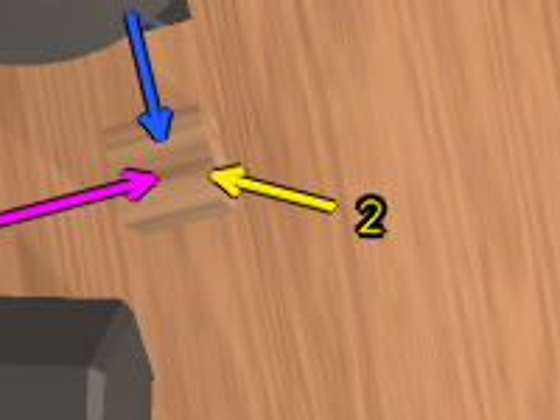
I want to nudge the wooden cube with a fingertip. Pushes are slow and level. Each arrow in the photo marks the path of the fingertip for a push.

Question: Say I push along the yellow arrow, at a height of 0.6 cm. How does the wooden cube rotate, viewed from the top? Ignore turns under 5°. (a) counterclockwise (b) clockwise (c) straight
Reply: c
